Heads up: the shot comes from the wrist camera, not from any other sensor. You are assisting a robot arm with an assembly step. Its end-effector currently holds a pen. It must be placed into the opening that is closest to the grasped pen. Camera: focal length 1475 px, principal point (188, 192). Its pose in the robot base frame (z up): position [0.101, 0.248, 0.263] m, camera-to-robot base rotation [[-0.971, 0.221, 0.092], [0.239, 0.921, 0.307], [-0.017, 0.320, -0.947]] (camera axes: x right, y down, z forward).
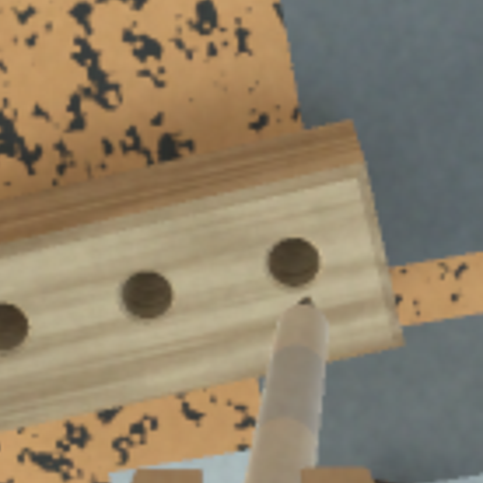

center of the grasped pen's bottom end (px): (307, 297)
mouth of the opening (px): (294, 264)
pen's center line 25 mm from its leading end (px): (299, 349)
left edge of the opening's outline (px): (268, 267)
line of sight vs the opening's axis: 22 degrees
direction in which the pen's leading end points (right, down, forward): [0.12, -0.24, 0.96]
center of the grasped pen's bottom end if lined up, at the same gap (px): (298, 290)
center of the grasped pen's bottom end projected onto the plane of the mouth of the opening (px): (303, 271)
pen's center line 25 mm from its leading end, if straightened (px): (317, 363)

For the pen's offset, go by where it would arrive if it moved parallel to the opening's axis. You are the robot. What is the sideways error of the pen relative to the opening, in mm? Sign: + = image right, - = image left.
+1.4 mm

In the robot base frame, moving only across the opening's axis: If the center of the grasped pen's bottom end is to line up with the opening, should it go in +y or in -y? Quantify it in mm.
1.6 mm -y

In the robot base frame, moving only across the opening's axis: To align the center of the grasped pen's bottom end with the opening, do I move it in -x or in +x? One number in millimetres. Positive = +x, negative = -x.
1.2

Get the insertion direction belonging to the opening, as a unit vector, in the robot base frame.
[0.00, 0.00, -1.00]

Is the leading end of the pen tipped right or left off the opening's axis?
right

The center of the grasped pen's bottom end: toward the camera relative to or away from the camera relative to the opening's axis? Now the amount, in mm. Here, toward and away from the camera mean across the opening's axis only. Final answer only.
1.5 mm away

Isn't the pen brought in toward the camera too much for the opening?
No

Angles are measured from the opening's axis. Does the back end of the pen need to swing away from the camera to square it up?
Yes

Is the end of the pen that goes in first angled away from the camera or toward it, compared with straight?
away
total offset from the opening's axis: 2.1 mm
